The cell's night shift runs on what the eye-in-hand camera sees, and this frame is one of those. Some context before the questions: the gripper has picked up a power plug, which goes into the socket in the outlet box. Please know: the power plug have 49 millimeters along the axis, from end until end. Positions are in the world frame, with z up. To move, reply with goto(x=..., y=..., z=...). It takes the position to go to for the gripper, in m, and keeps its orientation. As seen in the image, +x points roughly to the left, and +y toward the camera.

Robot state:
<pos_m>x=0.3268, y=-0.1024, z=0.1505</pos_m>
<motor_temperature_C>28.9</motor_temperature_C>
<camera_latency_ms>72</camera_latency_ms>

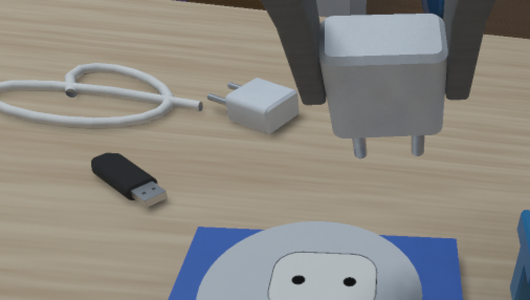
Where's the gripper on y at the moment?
-0.1024 m

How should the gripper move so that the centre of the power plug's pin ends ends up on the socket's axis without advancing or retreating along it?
goto(x=0.3489, y=-0.0911, z=0.1505)
